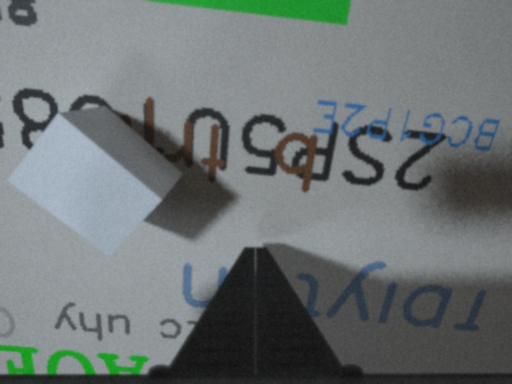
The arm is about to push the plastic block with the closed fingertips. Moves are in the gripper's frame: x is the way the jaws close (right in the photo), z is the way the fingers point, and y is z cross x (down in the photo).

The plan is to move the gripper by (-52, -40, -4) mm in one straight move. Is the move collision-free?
No
